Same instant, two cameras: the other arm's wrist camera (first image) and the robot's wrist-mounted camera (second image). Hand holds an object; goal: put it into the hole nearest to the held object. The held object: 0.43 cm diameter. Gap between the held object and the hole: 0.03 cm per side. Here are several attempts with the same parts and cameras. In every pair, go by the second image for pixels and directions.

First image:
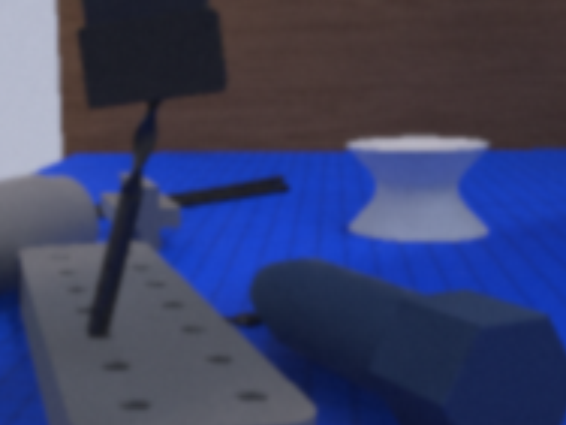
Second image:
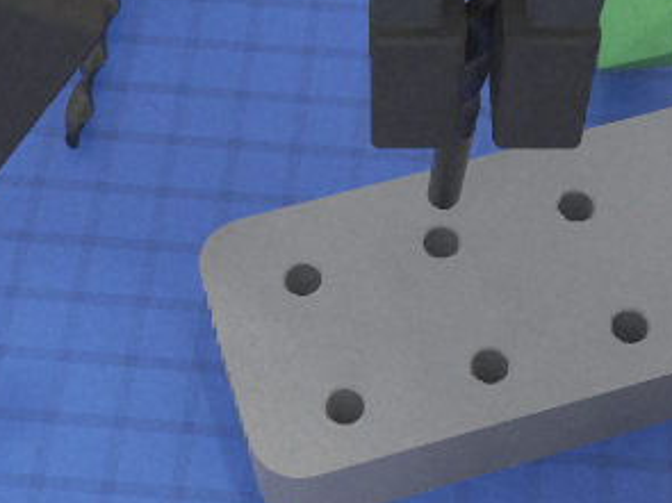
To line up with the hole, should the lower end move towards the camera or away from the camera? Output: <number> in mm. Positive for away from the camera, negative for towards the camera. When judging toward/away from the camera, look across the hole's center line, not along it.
-4
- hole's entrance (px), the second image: [441, 241]
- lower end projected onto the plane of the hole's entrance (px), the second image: [441, 219]
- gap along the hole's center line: 6 mm

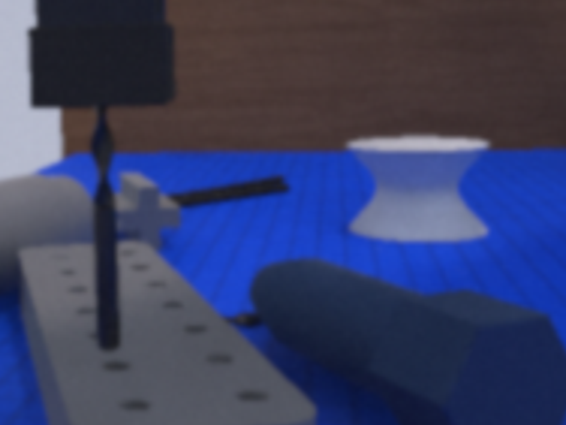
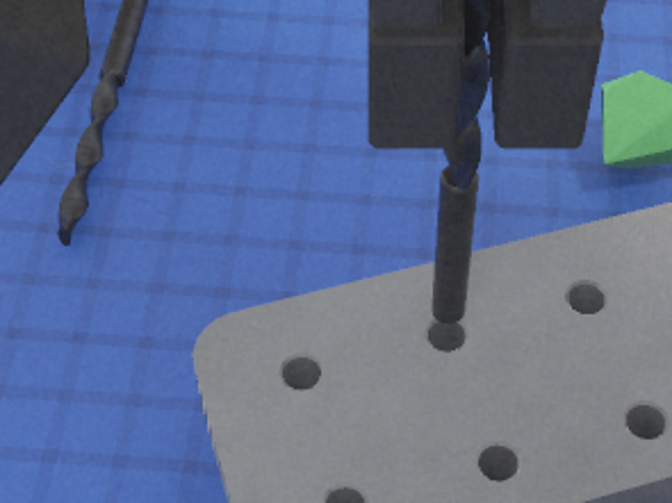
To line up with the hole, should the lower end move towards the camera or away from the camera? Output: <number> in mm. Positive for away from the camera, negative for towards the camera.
-1
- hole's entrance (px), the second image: [446, 333]
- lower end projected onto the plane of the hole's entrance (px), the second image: [447, 325]
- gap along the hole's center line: 3 mm
